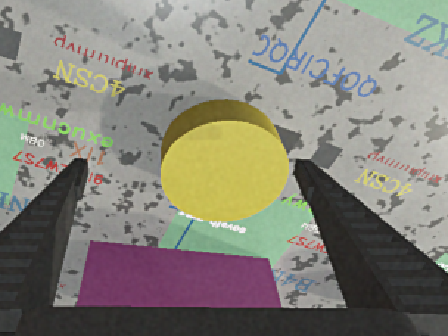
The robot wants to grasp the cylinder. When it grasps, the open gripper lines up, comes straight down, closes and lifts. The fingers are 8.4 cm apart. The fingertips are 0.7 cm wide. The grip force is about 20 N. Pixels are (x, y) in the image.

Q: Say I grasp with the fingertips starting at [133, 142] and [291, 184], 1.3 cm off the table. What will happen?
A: It's held firmly, and lifts cleanly.
